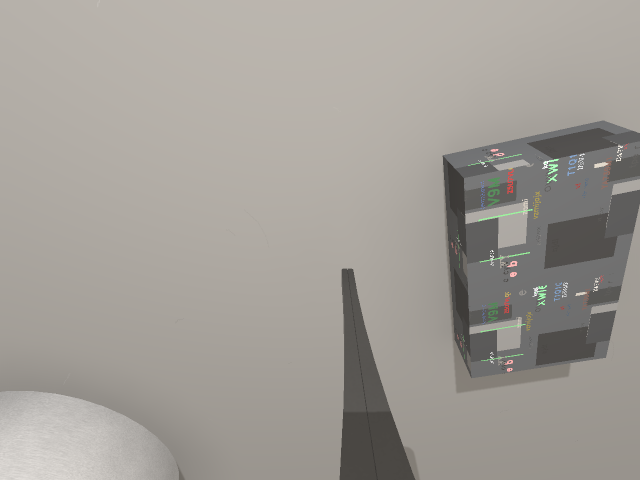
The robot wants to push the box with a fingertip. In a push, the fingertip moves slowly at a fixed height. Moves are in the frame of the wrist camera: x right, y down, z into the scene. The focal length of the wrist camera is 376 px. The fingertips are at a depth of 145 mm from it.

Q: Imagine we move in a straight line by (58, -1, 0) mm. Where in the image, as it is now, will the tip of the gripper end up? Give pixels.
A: (498, 271)

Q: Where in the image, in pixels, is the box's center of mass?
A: (530, 263)

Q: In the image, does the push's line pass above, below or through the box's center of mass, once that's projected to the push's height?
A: Through it

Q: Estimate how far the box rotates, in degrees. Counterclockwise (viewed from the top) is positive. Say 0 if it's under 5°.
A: 0

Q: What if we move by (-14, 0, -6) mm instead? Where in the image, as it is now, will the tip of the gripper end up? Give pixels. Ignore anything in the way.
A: (309, 274)

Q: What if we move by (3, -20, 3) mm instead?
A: (355, 222)

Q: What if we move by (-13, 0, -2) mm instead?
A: (313, 273)
